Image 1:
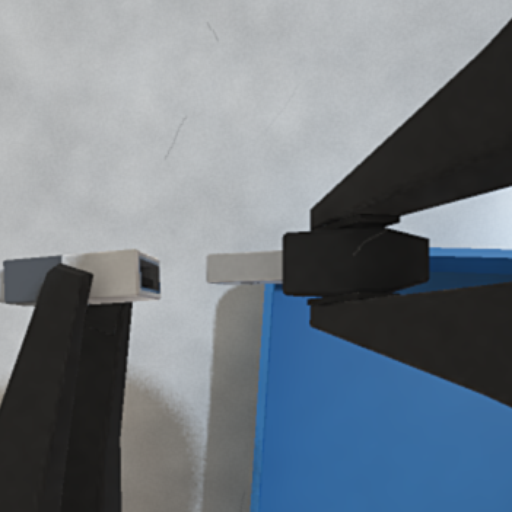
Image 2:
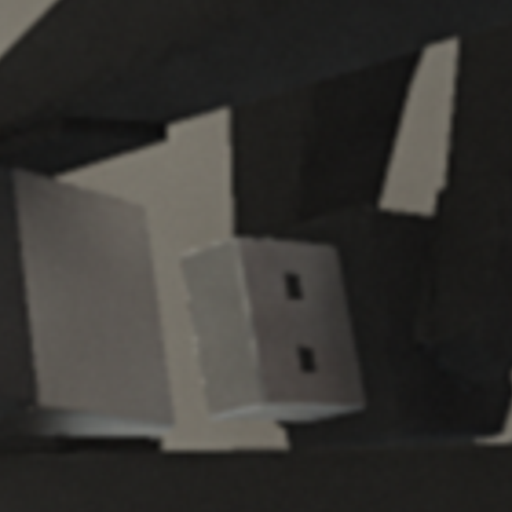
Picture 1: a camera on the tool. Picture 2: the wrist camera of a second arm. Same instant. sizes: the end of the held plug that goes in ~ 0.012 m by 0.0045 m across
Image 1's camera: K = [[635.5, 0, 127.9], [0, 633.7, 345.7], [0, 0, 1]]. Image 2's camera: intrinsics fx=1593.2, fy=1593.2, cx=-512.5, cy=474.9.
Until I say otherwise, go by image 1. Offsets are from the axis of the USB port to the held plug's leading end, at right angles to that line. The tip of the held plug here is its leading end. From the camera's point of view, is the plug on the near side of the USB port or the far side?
The near side.
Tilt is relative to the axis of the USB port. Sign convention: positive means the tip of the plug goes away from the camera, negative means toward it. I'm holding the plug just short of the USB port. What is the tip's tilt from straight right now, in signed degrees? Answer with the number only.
6
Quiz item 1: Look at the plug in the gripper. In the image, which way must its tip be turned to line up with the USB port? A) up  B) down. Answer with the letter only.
B
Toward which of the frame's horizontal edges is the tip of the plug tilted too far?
Toward the top edge
